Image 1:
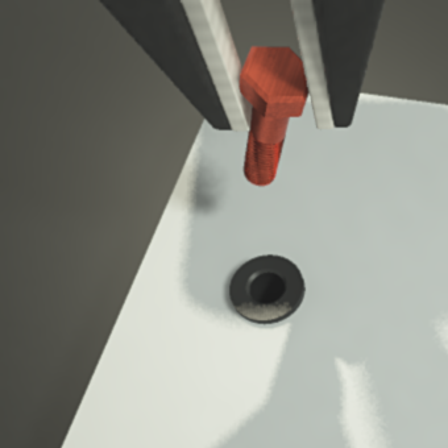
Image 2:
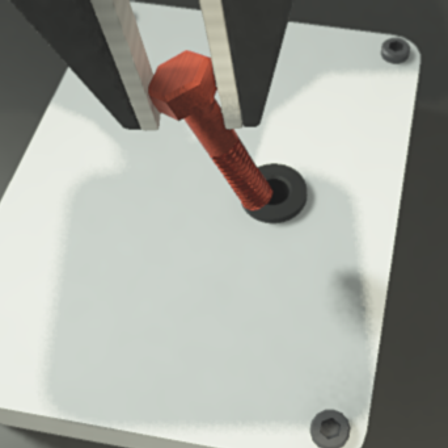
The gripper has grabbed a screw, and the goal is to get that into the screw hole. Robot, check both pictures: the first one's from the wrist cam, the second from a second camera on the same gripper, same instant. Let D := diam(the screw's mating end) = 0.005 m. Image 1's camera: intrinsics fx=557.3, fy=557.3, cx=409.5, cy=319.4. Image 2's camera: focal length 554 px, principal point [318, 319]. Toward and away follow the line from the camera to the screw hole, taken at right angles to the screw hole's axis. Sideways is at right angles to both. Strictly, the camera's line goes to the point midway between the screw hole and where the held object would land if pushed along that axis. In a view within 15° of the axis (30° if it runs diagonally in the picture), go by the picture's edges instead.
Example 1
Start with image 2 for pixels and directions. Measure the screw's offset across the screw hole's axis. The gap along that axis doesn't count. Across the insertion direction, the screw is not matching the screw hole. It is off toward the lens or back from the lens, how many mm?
Toward the lens, 12 mm.
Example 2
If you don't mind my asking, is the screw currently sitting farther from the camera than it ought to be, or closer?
closer
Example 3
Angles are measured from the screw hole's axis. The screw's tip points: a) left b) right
b
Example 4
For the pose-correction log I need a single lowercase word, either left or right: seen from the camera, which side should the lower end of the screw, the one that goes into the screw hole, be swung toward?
left
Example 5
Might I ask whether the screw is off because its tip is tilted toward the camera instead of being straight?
Yes
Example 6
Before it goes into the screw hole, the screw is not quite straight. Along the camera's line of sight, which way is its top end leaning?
Away from the camera
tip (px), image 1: [259, 172]
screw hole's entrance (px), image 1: [266, 286]
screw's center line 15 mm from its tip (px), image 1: [271, 112]
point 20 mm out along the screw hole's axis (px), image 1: [232, 217]
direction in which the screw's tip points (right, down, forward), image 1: [-0.34, 0.29, 0.89]
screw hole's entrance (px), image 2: [273, 190]
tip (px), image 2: [257, 197]
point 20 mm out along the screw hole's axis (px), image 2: [263, 107]
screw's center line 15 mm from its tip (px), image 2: [208, 122]
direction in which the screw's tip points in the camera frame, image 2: [0.34, 0.48, 0.81]
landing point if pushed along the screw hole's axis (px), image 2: [265, 247]
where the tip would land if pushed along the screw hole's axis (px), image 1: [278, 225]
